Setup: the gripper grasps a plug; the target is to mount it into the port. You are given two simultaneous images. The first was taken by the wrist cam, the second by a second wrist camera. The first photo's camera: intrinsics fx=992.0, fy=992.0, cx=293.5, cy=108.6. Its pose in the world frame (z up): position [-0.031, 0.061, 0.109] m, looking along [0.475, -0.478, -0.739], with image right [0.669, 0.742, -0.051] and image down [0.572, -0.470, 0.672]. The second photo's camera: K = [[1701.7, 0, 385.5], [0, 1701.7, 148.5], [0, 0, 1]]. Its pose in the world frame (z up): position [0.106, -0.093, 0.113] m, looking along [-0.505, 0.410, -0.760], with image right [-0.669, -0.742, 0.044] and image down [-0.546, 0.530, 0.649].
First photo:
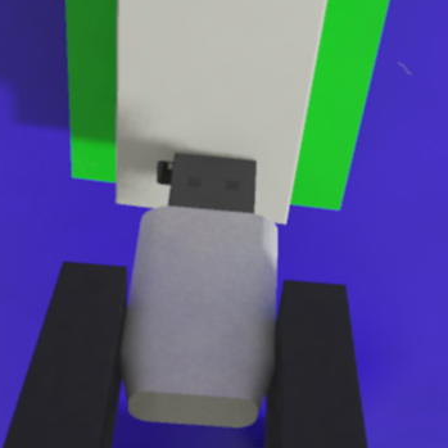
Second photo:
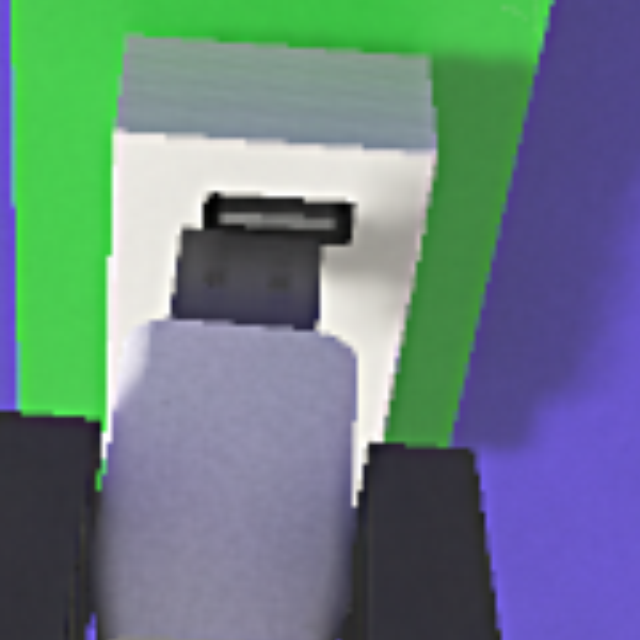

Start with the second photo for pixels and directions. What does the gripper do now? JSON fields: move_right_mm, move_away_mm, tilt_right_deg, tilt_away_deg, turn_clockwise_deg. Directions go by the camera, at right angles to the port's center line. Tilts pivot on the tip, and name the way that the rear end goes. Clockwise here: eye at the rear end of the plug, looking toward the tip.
{"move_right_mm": 2.4, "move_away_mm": -3.1, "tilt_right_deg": 3, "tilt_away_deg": -1, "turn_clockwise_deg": 0}
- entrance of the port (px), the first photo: [199, 177]
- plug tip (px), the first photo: [214, 166]
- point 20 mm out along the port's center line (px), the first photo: [181, 285]
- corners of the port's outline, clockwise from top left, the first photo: [157, 159], [243, 170], [240, 194], [156, 184]
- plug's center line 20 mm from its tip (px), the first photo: [205, 273]
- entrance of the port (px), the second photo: [278, 220]
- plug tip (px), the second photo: [250, 249]
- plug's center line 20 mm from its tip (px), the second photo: [233, 434]
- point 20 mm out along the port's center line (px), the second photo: [277, 400]
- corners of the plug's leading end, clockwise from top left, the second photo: [181, 224], [322, 237], [317, 274], [178, 261]
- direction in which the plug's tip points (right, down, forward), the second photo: [0.00, -0.66, 0.75]
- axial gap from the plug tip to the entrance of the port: 0.4 mm
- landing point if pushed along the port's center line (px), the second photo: [250, 246]
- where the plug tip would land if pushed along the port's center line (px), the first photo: [215, 164]
